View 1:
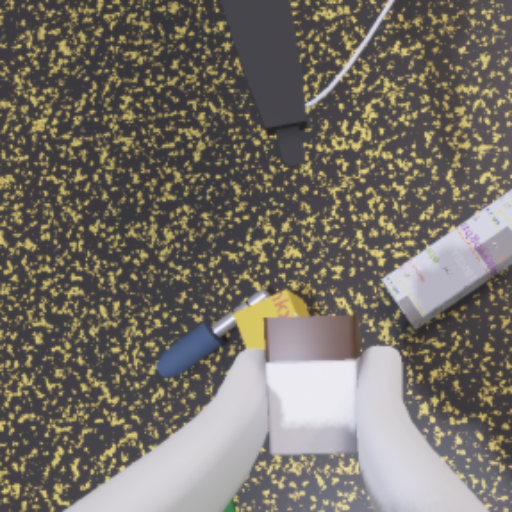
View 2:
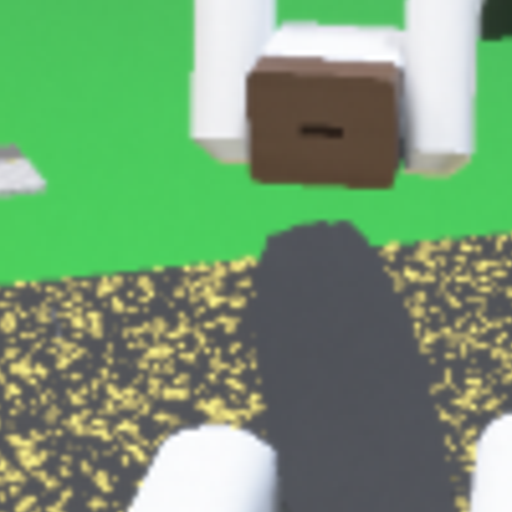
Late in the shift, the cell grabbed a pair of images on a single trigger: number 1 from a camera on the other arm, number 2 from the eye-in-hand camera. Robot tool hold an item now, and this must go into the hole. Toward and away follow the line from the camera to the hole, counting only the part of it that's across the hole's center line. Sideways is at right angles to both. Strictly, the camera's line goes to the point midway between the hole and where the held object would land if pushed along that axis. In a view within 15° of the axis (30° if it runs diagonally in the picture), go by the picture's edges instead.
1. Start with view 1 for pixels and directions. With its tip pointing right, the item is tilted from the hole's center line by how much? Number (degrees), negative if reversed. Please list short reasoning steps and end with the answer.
Tip at (296, 165)
20 mm back along its center line: (267, 51)
If it were straight, that would be at (291, 48)
The difference has a component of 24.2 px left
At about 5.85 px/mm, that's 24.2 / 5.85 = 4.1 mm
Its tail end leans asin(4.1 / 20) = 12° that way, so its tip points right
Final answer: +12
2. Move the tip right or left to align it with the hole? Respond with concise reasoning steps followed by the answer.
Tip at (296, 165), hole at (313, 316)
Gap along the axis ≈ 26.7 mm
Pushed straight in, it lands at (302, 316)
Its miss has a component of 11.3 px left
Scale that way ≈ 5.6 px/mm
Offset = 11.3 / 5.6 = 2.0 mm
Final answer: right
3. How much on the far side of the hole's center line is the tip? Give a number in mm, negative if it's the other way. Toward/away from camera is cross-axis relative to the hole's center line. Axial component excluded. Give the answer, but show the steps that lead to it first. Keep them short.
View 1: tip at (296, 165), hole at (313, 316)
View 2: tip at (307, 225), hole at (320, 131)
Let g be the gap along the axis, d the offset away from view 1's camera, and s the offset to the right in view 1
s ≈ -2.0 mm
In view 1 it looks 26.7 mm out along the axis: 1.0 g = 26.7
In view 2 it looks 8.4 mm out along the axis: 0.3 g + 0.79 d + 0.54 s = 8.4
Solving: g = 26.7 mm, d = 1.9 mm
Final answer: +1.9
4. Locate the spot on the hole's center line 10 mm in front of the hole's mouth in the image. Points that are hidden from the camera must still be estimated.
(311, 259)
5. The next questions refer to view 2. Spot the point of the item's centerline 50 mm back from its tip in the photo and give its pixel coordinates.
(361, 460)
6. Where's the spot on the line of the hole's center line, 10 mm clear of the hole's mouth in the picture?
(307, 158)
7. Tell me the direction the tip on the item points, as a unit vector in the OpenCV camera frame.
[-0.25, -0.45, 0.86]
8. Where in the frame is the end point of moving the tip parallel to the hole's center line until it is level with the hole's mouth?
(342, 146)
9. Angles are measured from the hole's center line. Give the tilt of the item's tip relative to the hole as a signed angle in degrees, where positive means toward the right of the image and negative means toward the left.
-11°
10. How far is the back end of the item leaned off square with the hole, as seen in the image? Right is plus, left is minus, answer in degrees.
11°
